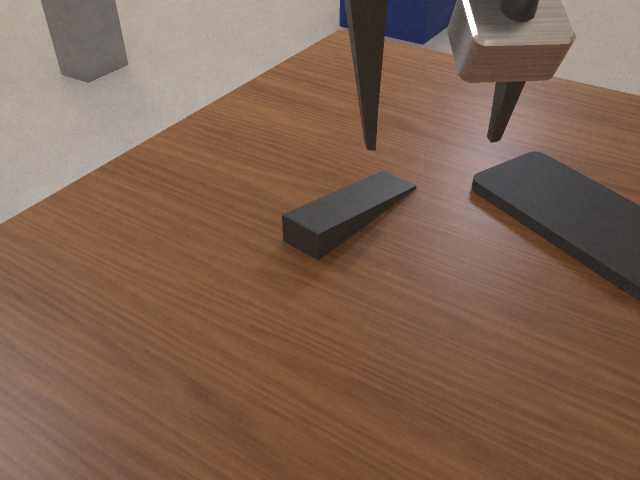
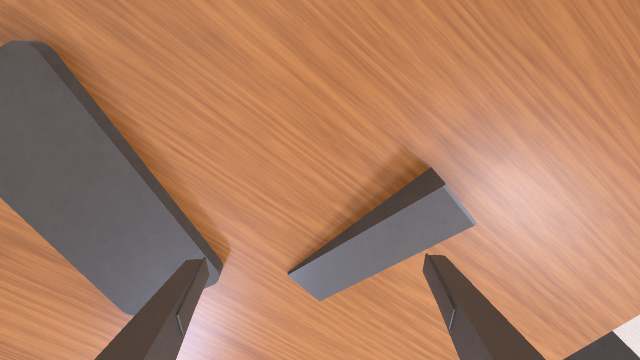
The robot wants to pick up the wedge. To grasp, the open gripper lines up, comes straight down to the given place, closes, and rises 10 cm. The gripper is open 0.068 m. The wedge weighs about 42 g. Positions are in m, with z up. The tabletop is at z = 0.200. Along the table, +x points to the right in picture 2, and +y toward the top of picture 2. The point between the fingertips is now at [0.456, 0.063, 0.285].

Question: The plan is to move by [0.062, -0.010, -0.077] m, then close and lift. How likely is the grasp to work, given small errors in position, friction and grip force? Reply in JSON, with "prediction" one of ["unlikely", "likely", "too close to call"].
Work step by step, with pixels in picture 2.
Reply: Open fingertips: [365, 184] and [486, 182]
Their height above the table: 0.007 m
Way in: clear.
The fingers overlap it by 0.015 m from their tips.
They meet a corner or a slope.
That's too steep for friction to hold.
Answer: {"prediction": "unlikely"}

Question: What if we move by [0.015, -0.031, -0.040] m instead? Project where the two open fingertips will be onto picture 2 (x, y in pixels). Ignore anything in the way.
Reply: [276, 259] and [419, 257]

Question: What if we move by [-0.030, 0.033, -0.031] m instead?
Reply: [135, 136] and [326, 133]

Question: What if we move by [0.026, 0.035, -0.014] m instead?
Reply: [290, 145] and [509, 142]

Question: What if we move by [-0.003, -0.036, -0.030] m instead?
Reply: [233, 284] and [384, 281]
